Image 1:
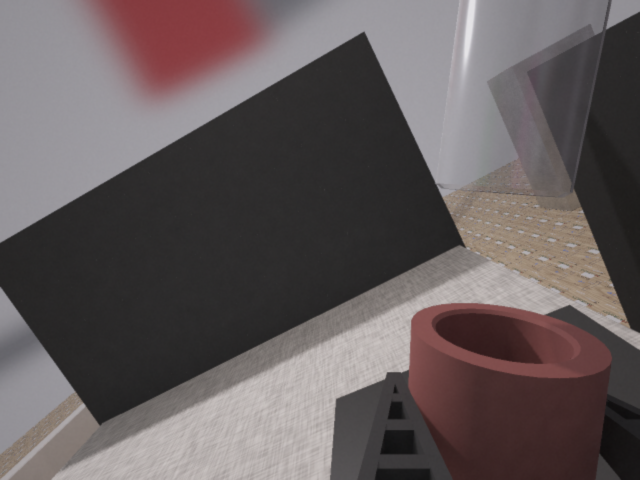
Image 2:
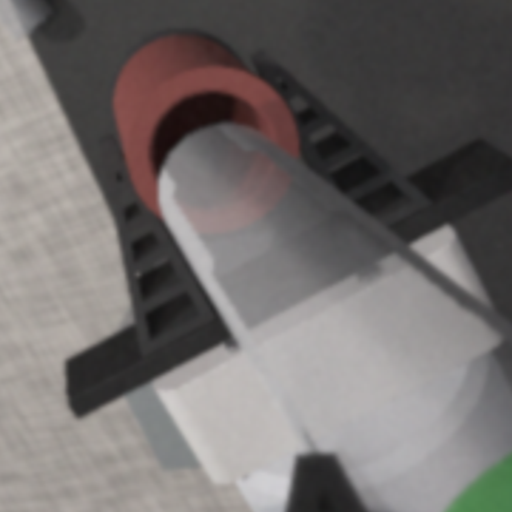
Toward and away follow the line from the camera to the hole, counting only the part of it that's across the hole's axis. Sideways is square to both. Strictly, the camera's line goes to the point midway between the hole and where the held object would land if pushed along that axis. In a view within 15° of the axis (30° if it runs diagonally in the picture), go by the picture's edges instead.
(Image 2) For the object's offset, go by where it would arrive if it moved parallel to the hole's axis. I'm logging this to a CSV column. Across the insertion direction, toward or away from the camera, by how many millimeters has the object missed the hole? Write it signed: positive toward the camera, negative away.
1

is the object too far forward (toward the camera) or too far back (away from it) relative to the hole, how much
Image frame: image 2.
too far forward, 1 mm

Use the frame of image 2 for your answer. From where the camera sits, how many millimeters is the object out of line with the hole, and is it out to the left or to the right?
2 mm, to the left

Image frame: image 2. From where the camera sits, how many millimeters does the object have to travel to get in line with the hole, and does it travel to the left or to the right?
2 mm, to the right

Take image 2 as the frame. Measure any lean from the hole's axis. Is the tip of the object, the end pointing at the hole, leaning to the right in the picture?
No

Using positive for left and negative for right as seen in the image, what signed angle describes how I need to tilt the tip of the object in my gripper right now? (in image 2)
-4°

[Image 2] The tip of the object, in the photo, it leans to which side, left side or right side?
left
